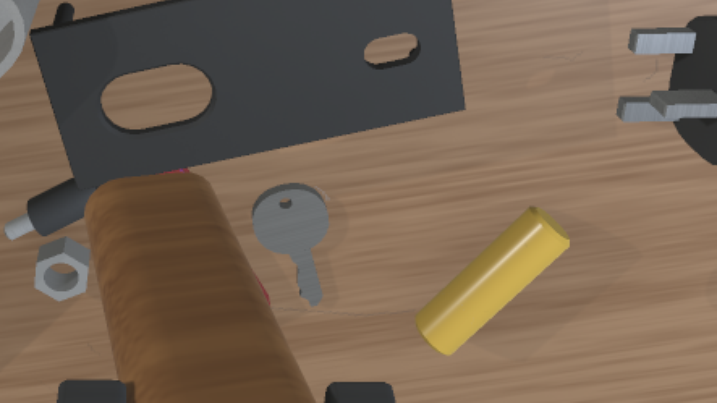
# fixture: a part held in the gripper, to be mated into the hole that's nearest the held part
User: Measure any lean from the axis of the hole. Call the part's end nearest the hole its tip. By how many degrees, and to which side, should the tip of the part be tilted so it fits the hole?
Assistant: 11° to the right
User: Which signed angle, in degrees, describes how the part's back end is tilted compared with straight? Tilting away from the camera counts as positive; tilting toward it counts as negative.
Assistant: -3°
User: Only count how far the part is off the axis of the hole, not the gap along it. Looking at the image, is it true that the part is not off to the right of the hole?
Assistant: Yes
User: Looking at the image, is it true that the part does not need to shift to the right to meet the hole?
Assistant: No
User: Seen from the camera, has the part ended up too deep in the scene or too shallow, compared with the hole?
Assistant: Too shallow
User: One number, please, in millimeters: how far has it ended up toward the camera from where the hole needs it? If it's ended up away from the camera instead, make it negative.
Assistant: +5.3 mm
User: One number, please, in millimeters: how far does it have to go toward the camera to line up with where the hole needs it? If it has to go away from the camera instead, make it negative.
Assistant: -5.3 mm
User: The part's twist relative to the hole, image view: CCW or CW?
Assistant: CW
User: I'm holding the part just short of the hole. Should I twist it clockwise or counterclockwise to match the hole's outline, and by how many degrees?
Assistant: Counterclockwise, 14 degrees.
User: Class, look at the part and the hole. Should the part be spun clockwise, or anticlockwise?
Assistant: anticlockwise
